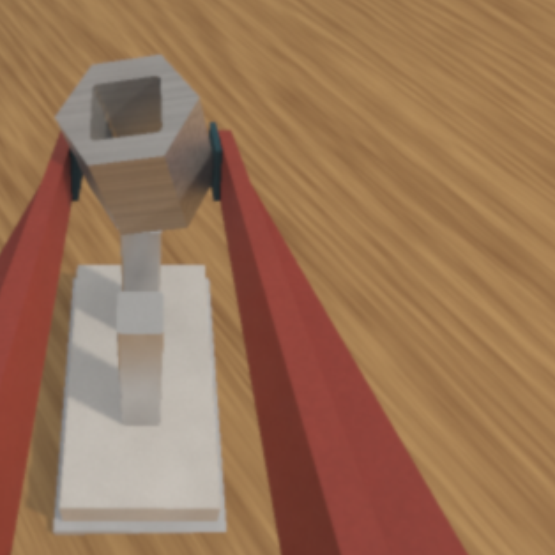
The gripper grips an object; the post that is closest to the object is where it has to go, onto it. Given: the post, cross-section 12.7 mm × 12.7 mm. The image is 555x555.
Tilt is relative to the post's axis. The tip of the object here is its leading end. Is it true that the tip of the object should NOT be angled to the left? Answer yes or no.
no
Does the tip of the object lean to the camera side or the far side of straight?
It leans to the far side, by 7.4°.
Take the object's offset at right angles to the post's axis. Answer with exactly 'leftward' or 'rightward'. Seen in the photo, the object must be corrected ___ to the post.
leftward
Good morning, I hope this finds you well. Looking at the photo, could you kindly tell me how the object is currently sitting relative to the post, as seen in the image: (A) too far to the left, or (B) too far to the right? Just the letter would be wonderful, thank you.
B
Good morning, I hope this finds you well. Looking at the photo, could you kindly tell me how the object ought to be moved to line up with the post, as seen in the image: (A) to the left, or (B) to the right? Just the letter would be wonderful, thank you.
A
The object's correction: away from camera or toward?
Away from the camera.
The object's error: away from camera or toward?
Toward the camera.
